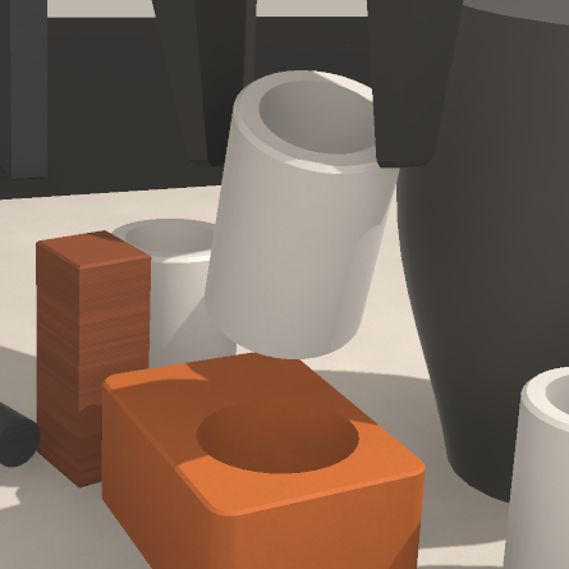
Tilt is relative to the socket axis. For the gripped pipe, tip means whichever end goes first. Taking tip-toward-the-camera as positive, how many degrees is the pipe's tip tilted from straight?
-21 degrees
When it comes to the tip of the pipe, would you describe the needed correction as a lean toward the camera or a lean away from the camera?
Toward
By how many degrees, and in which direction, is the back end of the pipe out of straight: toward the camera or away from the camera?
21°, toward the camera
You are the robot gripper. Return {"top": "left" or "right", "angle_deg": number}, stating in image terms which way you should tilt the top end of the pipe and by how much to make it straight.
{"top": "left", "angle_deg": 6}
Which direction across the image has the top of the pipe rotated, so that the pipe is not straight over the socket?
Right
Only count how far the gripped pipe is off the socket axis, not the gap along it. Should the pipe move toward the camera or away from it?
toward
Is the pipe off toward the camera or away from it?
away
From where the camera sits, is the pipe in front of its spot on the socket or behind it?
behind
